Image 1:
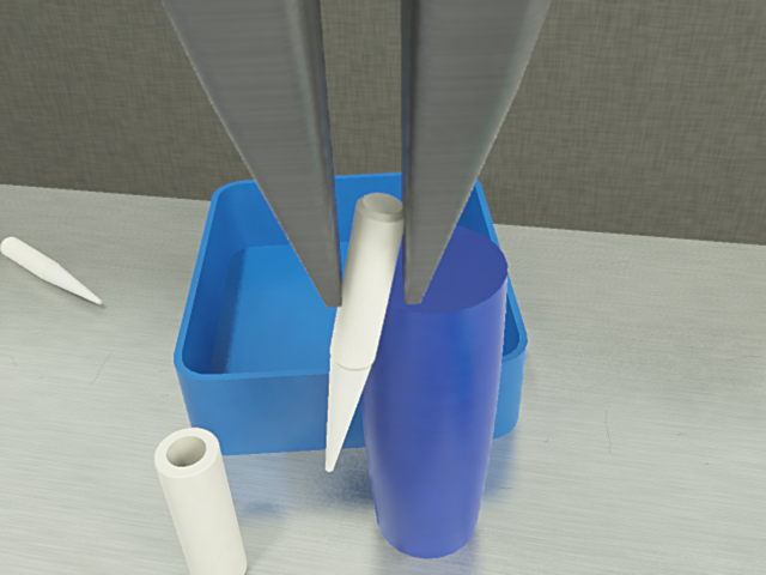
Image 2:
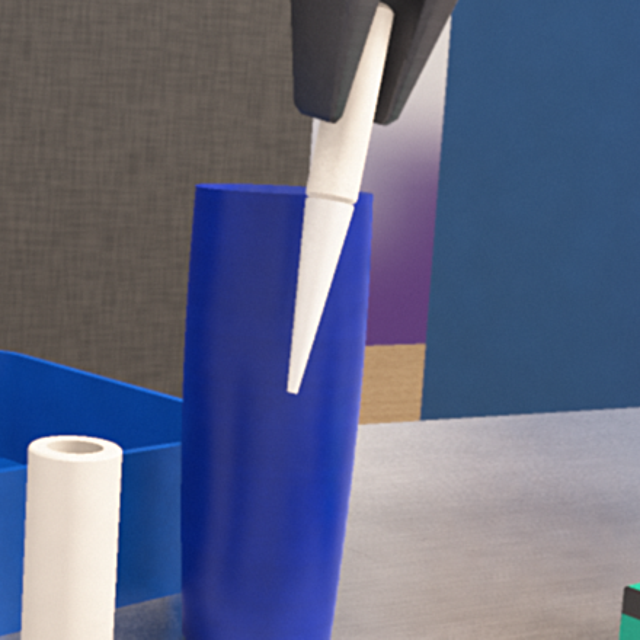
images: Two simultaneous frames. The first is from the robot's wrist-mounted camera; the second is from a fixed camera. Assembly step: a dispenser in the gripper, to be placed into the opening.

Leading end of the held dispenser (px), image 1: (329, 468)
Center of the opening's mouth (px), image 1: (186, 451)
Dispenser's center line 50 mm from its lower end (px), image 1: (364, 292)
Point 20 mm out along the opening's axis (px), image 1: (170, 393)
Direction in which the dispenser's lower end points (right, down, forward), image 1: [-0.17, 0.79, 0.59]
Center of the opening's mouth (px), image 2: (75, 446)
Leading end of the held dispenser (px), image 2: (292, 392)
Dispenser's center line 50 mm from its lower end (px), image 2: (347, 112)
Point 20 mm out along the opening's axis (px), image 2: (80, 330)
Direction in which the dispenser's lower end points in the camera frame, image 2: [-0.20, 0.98, 0.00]
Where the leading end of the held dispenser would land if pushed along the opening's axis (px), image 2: (288, 442)
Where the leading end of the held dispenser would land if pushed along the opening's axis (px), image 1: (331, 493)
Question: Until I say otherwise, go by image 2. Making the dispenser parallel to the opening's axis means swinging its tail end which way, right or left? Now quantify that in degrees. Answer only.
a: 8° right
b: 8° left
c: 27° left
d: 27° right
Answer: b
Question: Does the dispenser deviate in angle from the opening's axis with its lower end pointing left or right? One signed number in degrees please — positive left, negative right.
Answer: +8
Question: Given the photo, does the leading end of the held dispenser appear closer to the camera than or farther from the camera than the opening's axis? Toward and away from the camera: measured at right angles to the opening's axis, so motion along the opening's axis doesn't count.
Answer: Farther
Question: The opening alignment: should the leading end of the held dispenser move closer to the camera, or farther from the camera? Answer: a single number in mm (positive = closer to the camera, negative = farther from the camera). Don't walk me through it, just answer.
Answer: +13.3
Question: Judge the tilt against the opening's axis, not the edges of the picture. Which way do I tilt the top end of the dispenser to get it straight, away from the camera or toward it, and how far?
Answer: Toward the camera, 8 degrees
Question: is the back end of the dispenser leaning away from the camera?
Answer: yes
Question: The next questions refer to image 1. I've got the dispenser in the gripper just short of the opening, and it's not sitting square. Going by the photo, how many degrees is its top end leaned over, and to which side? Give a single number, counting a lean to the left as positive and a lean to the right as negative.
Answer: -11°
